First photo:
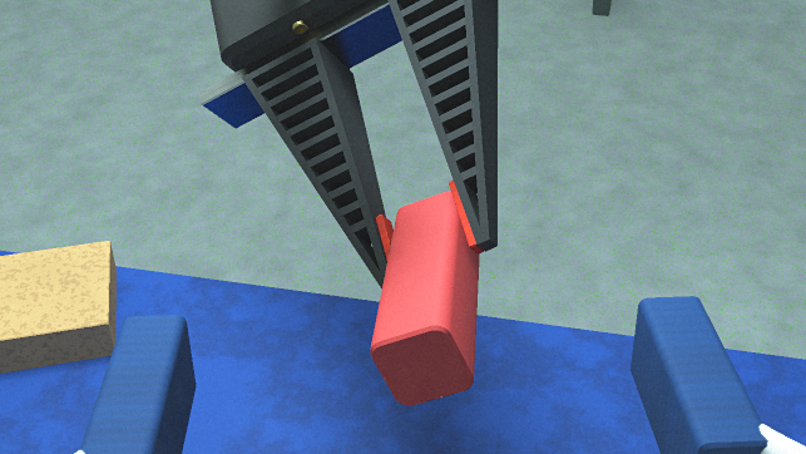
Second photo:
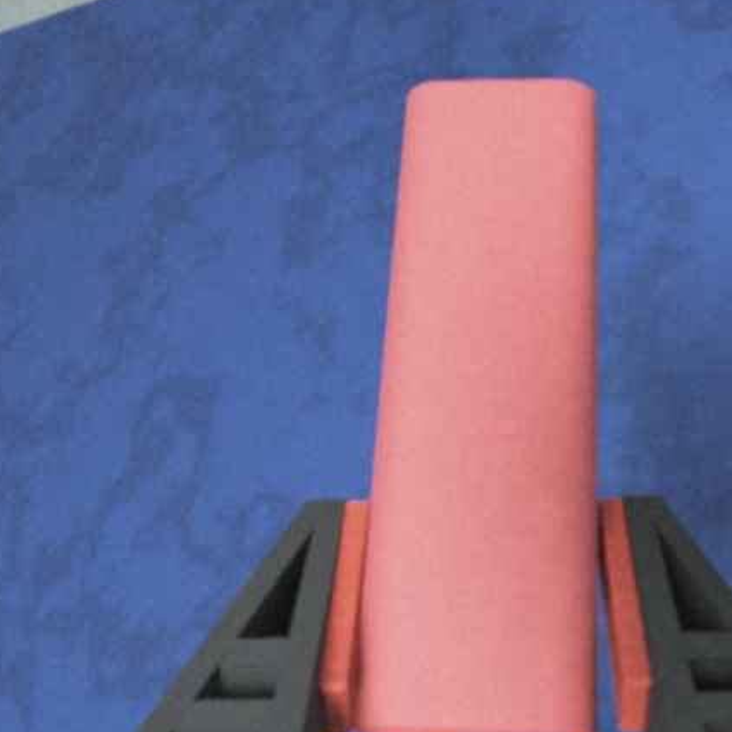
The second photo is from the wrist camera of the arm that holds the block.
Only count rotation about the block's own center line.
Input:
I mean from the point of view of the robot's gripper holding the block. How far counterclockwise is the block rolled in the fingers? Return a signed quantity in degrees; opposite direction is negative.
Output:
5
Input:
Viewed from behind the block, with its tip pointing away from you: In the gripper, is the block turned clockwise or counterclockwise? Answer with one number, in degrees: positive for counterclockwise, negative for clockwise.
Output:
5
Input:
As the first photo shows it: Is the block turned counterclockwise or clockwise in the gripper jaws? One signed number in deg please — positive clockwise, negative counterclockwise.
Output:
5
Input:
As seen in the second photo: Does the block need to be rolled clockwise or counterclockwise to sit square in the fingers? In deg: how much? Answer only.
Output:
clockwise, 5°
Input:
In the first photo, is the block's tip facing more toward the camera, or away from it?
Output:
toward
